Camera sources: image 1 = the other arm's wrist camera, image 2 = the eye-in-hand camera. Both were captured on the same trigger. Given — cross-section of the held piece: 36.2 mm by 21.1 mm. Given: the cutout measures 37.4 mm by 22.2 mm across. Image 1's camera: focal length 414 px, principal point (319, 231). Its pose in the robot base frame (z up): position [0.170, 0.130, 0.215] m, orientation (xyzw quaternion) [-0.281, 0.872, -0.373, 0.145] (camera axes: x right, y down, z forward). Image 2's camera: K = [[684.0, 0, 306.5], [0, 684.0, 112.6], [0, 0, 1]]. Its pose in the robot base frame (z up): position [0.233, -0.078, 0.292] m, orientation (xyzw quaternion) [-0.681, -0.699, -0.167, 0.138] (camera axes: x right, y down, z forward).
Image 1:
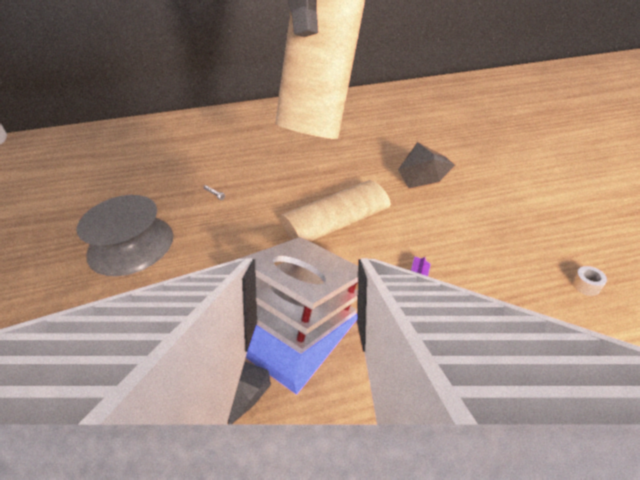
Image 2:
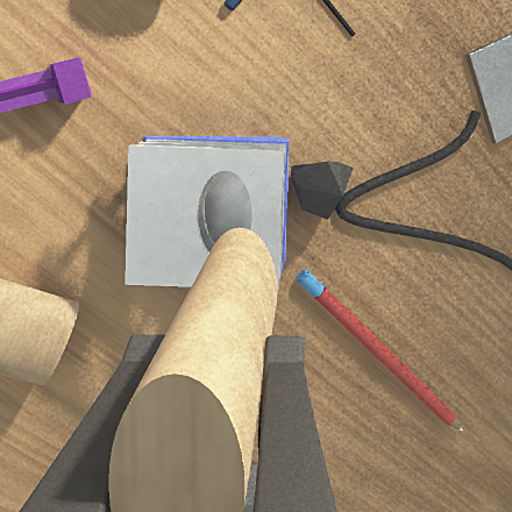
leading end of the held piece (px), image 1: (305, 130)
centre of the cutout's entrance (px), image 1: (298, 269)
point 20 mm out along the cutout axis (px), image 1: (305, 239)
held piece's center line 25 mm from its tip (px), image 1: (314, 78)
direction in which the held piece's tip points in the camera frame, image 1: [-0.18, 0.92, 0.34]
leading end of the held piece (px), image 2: (240, 290)
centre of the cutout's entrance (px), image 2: (224, 216)
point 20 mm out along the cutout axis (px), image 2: (217, 226)
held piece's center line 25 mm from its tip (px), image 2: (228, 325)
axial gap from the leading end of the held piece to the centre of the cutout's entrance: 82.9 mm
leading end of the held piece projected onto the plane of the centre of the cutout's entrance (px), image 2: (260, 230)
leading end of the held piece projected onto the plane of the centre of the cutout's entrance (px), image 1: (276, 272)
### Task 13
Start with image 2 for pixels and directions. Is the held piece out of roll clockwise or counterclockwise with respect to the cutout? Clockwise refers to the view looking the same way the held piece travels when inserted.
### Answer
counterclockwise
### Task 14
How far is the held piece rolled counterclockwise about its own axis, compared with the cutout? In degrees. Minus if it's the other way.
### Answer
2
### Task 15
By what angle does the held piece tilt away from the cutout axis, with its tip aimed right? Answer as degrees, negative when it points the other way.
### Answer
1
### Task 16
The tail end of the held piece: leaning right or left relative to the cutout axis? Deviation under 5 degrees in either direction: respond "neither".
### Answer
neither
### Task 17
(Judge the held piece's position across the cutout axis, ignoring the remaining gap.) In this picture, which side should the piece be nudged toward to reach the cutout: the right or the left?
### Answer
It should be nudged toward the left.
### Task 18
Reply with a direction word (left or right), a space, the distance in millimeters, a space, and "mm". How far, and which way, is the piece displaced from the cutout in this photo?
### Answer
right 14.7 mm
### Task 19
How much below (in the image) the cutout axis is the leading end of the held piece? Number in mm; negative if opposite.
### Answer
5.5
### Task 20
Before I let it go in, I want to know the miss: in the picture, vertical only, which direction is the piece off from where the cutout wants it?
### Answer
Down
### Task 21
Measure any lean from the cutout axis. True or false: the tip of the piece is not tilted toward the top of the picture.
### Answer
False
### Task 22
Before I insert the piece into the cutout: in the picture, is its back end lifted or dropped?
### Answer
Dropped
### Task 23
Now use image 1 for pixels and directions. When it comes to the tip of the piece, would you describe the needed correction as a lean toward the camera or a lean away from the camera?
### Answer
Away
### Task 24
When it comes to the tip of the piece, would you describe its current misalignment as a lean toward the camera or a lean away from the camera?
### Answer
Toward
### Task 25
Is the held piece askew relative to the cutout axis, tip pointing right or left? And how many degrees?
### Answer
2 degrees right
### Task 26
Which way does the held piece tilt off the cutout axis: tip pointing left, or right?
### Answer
right
